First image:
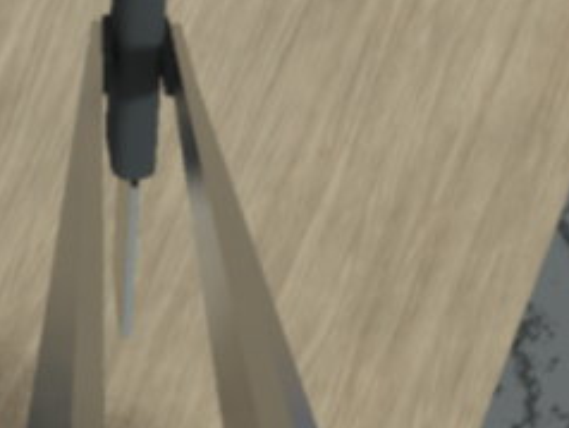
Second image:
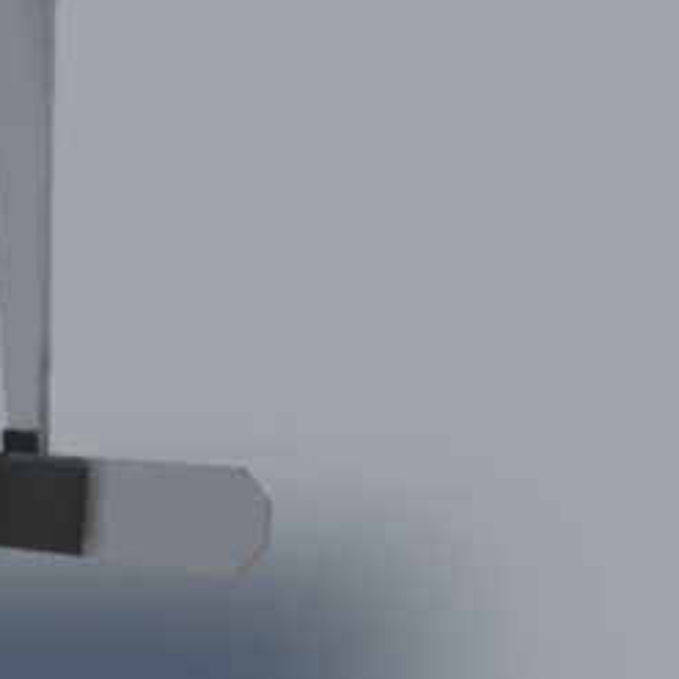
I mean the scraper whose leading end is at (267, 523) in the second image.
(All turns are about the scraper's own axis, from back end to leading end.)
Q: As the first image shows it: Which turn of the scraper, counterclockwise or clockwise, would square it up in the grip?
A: clockwise
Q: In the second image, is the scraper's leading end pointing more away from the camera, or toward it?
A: toward
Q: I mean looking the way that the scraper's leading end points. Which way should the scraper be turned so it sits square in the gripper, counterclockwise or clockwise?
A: clockwise
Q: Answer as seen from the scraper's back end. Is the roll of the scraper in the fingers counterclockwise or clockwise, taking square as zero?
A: counterclockwise
